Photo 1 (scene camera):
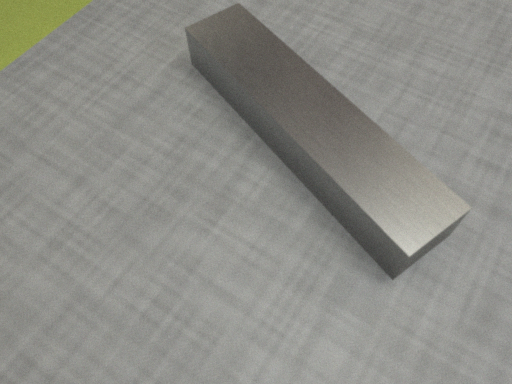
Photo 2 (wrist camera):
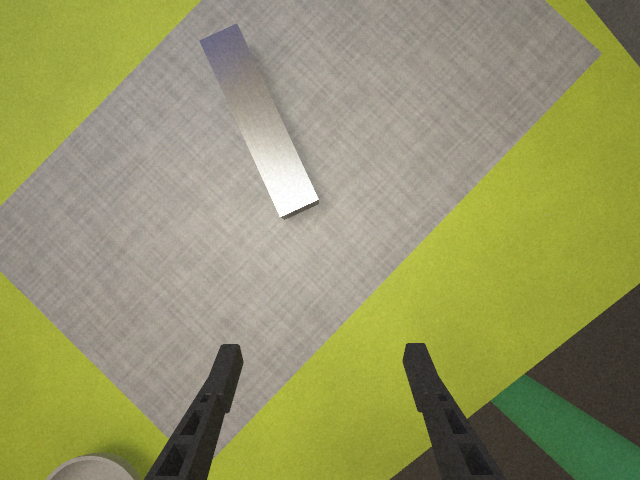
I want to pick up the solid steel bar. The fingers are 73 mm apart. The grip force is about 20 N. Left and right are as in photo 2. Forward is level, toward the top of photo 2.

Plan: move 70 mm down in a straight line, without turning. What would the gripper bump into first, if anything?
Nothing
